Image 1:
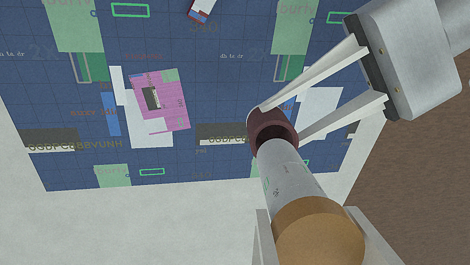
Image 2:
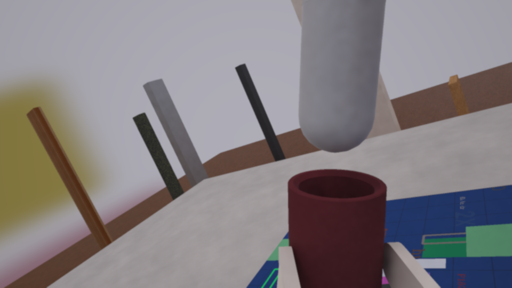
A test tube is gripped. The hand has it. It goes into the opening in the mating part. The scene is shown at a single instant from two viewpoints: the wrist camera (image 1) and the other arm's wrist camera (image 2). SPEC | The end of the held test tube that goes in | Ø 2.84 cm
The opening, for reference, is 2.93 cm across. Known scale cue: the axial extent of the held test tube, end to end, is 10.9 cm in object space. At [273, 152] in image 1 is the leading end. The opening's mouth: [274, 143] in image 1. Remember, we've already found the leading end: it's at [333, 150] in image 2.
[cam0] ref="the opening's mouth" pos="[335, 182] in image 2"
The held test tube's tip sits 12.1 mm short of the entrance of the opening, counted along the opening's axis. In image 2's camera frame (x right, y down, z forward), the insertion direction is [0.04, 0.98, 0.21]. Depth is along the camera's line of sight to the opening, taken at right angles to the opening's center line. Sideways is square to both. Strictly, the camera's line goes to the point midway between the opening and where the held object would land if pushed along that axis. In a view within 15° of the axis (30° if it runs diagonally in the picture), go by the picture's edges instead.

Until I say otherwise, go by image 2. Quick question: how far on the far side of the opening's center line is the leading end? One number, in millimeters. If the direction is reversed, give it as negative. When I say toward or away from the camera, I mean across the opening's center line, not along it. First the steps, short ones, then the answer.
Image 2: leading end at [333, 150], opening at [335, 182]
Image 1: leading end at [273, 152], opening at [274, 143]
Let g be the gap along the axis, d the offset away from image 2's camera, and s the offset to the right in image 2
s ≈ -1.1 mm
In image 2 it looks 12.4 mm out along the axis: 0.95 g + 0.32 d = 12.4
In image 1 it looks -2.9 mm across the axis (right is positive): -0.99 d + 0.12 s = -2.9
Solving: g = 12.1 mm, d = 2.8 mm
Answer: 2.8
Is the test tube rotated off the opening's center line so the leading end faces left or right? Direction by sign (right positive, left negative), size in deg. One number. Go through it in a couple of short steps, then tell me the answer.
Leading end at [333, 150]
50 mm back along its center line: [342, 15]
If it were straight, that would be at [335, 16]
The difference has a component of 6.9 px right
At about 2.88 px/mm, that's 6.9 / 2.88 = 2.4 mm
Its tail end leans asin(2.4 / 50) = 3° that way, so its leading end points left
Answer: -3
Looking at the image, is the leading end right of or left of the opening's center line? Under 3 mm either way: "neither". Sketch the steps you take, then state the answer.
Leading end at [333, 150], opening at [335, 182]
Gap along the axis ≈ 12.1 mm
Pushed straight in, it lands at [332, 180]
Its miss has a component of 2.7 px left
Scale that way ≈ 2.59 px/mm
Offset = 2.7 / 2.59 = 1.0 mm
Answer: neither
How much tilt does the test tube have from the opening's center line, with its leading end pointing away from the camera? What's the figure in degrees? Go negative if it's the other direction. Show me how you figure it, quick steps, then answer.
Leading end at [333, 150]
50 mm back along its center line: [342, 15]
If it were straight, that would be at [335, 16]
The difference has a component of 0.4 px toward the camera
At about 0.48 px/mm, that's 0.4 / 0.48 = 0.8 mm
Its tail end leans asin(0.8 / 50) = 1° that way, so its leading end points away from the camera
Answer: 1
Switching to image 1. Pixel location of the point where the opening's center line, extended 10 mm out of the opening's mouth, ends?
[276, 148]
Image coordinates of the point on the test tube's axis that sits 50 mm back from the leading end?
[287, 182]
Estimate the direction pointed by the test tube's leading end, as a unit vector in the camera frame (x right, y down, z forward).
[-0.03, -0.28, 0.96]
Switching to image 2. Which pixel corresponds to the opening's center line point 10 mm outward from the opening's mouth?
[335, 157]
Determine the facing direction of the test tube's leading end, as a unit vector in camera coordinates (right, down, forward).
[0.00, 0.97, 0.24]
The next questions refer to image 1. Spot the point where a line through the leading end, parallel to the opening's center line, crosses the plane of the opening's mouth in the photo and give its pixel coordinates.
[271, 145]
